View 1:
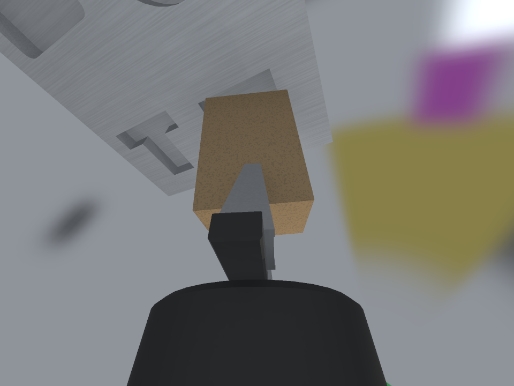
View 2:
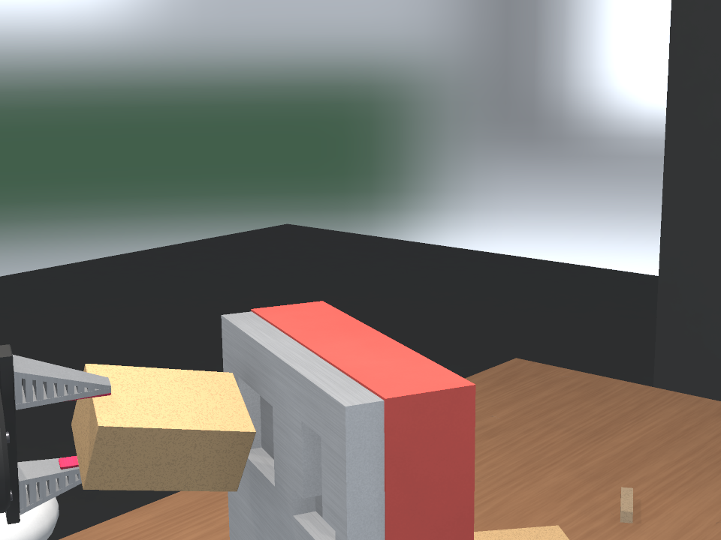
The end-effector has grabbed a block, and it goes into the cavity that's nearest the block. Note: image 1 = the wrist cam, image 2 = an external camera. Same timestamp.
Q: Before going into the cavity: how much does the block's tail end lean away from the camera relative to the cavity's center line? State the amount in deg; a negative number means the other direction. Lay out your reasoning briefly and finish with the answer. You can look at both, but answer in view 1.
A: If it were straight, the block would be seen about 28° from end-on
It's seen about 38° from end-on
Its tail end leans 38 - 28 = 10° farther from the camera, so its tip points closer to the camera
Answer: 10
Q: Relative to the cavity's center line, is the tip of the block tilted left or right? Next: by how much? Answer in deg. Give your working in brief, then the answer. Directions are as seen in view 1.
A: Tip at [249, 119]
30 mm back along its center line: [251, 152]
If it were straight, that would be at [246, 145]
The difference has a component of 5.6 px right
At about 1.72 px/mm, that's 5.6 / 1.72 = 3.3 mm
Its tail end leans asin(3.3 / 30) = 6° that way, so its tip points left
Answer: Left, 6°
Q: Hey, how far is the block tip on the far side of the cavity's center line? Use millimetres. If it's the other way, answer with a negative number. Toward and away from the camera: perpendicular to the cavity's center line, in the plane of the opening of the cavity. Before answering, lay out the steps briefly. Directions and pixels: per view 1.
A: View 1: tip at [249, 119], cavity at [245, 114]
View 2: tip at [235, 431], cavity at [255, 429]
Let g be the gap along the axis, d the offset away from view 1's camera, and s the offset to the right in view 1
s ≈ 2.9 mm
In view 1 it looks 2.5 mm out along the axis: 0.46 g + 0.89 d - 0.02 s = 2.5
In view 2 it looks 10.4 mm out along the axis: 0.96 g - 0.24 d + 0.18 s = 10.4
Solving: g = 9.7 mm, d = -2.2 mm
Answer: -2.2
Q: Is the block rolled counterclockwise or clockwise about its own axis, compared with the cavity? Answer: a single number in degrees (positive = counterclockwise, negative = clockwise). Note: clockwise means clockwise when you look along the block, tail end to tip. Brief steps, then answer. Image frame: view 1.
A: Across its tip, its midline runs from [213, 123] to [285, 115]
Matched to the cavity, that would run from [218, 132] to [283, 104]
So it's rolled about 20° clockwise
Answer: -20
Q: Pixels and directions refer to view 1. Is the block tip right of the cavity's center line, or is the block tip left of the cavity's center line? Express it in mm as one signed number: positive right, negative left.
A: 2.9
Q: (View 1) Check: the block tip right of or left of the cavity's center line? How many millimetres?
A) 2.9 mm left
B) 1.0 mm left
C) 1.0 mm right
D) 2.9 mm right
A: D
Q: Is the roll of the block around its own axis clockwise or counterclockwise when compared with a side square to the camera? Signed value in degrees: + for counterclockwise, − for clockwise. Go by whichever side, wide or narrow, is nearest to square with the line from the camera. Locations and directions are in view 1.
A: 3
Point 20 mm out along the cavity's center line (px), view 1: [243, 129]
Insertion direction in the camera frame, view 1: [0.02, -0.74, 0.67]
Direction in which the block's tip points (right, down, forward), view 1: [-0.06, -0.85, 0.53]
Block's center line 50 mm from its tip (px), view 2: [136, 427]
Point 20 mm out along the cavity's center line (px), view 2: [217, 435]
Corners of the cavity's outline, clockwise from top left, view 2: [238, 376], [272, 406], [274, 486], [240, 450]
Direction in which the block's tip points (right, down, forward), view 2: [0.90, 0.10, 0.43]
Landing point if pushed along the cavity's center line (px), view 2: [253, 428]
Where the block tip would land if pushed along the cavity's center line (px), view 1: [250, 112]
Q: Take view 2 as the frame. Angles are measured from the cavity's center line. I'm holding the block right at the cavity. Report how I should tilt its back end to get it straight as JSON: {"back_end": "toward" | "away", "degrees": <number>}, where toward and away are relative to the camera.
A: {"back_end": "away", "degrees": 4}
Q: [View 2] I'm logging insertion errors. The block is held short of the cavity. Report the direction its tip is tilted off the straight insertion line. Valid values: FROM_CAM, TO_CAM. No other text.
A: FROM_CAM
